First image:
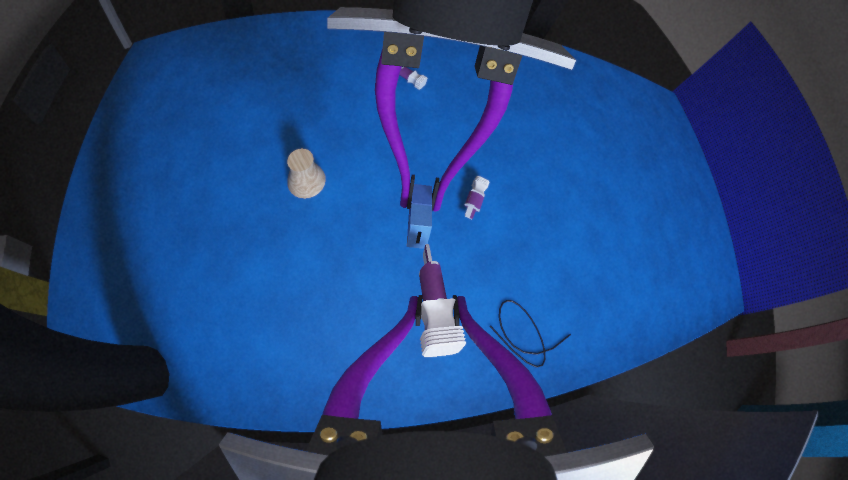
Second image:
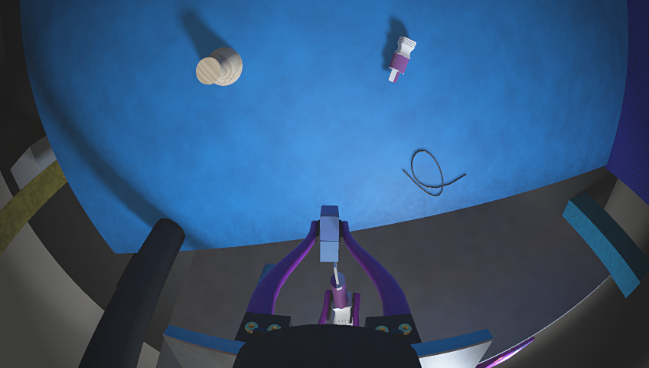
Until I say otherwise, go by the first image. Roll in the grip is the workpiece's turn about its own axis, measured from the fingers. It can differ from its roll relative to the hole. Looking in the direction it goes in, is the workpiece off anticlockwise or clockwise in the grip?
clockwise
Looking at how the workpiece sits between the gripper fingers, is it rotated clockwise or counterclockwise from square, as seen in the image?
Clockwise
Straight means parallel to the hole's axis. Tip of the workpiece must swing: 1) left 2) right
2
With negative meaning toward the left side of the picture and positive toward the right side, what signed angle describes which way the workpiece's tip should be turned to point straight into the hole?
+9.5°
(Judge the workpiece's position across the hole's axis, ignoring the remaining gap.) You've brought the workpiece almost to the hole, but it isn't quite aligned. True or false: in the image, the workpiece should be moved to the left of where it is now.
True
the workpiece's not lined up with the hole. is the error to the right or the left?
to the right
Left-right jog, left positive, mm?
4.4 mm
